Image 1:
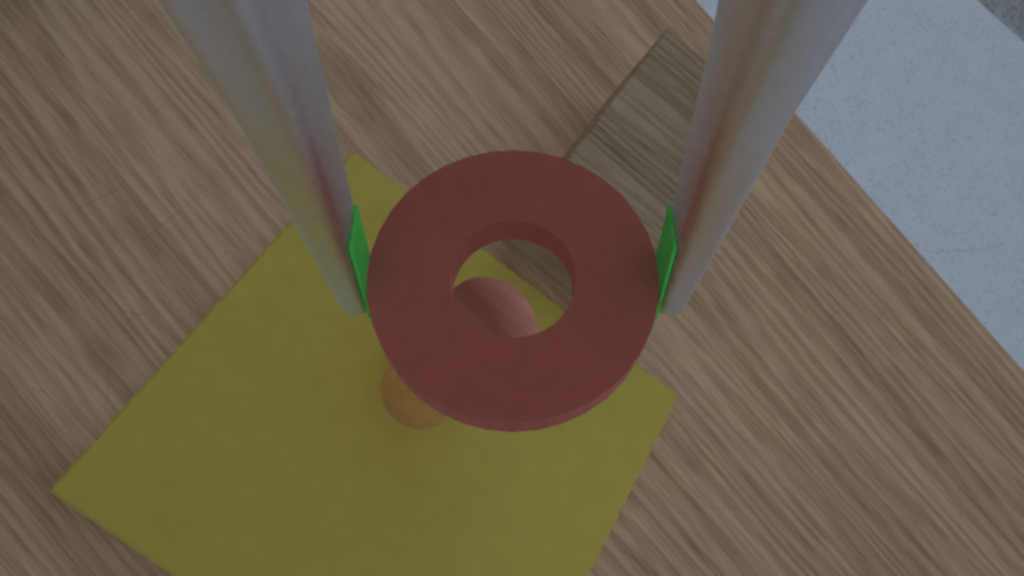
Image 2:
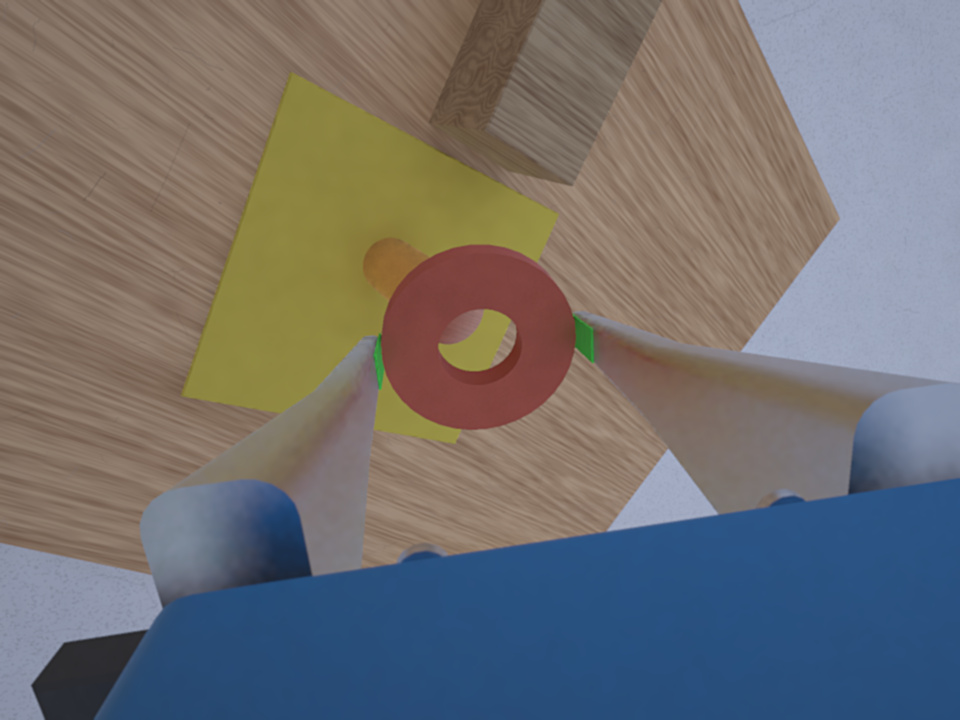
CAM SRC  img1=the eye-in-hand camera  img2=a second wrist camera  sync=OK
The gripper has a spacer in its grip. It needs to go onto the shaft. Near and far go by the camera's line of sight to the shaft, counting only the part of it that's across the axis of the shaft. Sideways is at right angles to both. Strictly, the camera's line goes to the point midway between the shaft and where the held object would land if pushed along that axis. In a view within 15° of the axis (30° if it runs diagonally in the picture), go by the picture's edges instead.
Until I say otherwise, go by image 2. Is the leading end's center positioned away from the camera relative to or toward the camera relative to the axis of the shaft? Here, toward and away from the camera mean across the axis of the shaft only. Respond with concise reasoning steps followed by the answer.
Image 2: leading end at [476, 335], shaft at [453, 312]
Image 1: leading end at [512, 294], shaft at [489, 324]
Let g be the gap along the axis, d the offset away from image 2's camera, and s the offset downward in image 2
s ≈ 1.5 mm
In image 2 it looks 9.5 mm out along the axis: 0.54 g + 0.84 d - 0.01 s = 9.5
In image 1 it looks -1.3 mm across the axis (down is positive): 1.0 d - 0.06 s = -1.3
Solving: g = 19.5 mm, d = -1.2 mm
Answer: Toward
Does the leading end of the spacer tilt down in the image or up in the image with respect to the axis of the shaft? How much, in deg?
Up, 15°
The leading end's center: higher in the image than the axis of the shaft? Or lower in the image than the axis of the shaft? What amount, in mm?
Lower, 1.5 mm
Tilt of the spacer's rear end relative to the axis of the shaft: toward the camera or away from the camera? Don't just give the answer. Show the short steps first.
Leading end at [476, 335]
10 mm back along its center line: [481, 350]
If it were straight, that would be at [493, 348]
The difference has a component of 6.8 px toward the camera
At about 2.85 px/mm, that's 6.8 / 2.85 = 2.4 mm
Its rear end leans asin(2.4 / 10) = 14° that way, so its leading end points away from the camera
Answer: Toward
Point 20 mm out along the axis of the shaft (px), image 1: [522, 294]
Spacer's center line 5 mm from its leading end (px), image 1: [512, 284]
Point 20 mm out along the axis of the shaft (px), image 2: [482, 333]
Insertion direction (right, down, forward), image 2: [-0.47, -0.39, 0.79]
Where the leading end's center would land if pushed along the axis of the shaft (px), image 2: [447, 313]
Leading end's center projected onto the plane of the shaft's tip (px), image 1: [481, 324]
